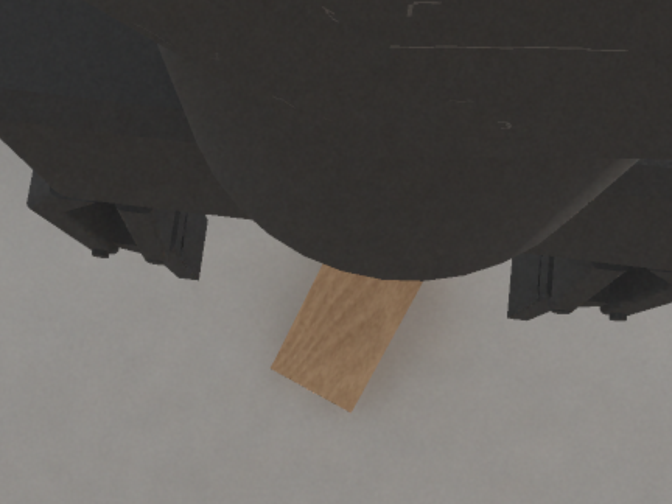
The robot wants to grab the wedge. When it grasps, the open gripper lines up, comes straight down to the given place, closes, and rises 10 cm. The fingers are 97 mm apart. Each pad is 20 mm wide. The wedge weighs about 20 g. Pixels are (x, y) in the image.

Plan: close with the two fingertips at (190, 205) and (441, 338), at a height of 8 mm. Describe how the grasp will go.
It's held firmly, and lifts cleanly.
